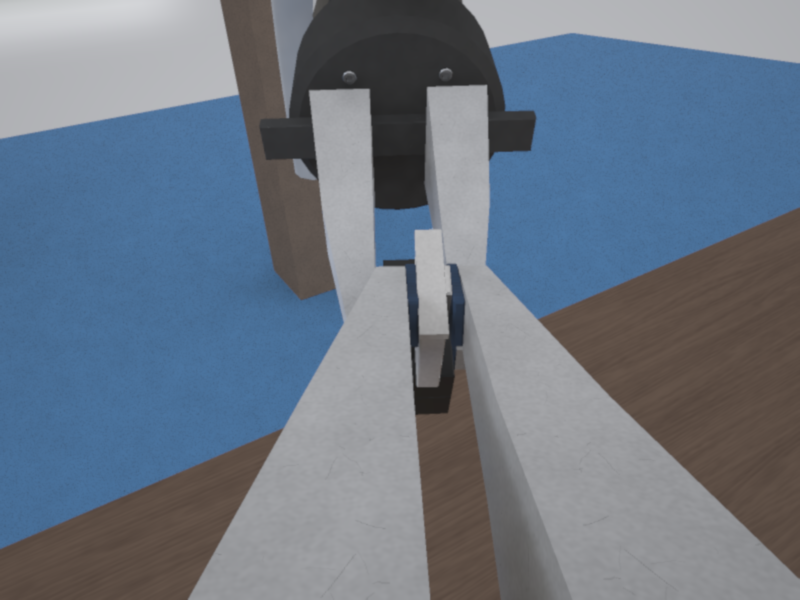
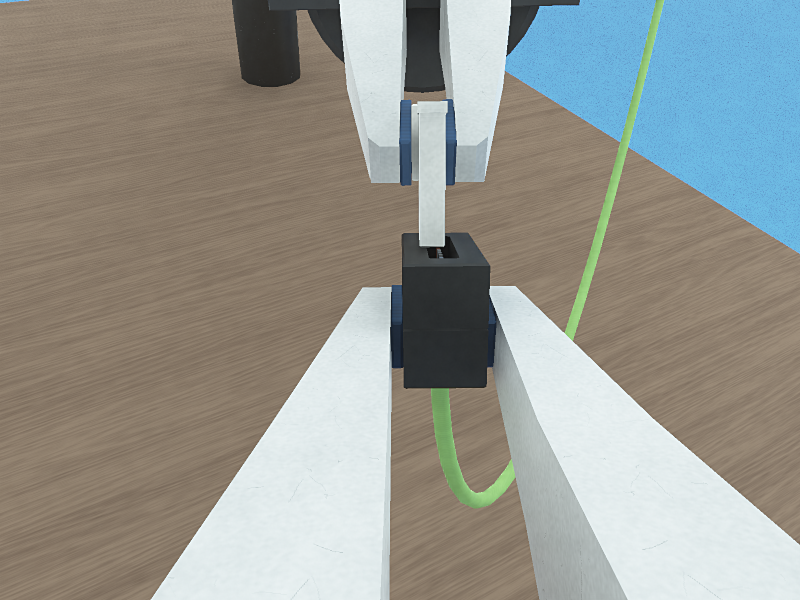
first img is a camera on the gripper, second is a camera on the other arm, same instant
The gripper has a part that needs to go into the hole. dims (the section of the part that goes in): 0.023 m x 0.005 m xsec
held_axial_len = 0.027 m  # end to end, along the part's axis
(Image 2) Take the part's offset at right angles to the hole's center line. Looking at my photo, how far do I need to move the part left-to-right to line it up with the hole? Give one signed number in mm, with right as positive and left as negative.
+2.0 mm

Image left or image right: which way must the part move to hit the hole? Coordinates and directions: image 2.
Image right

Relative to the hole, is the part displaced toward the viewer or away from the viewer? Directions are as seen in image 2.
Away from the viewer
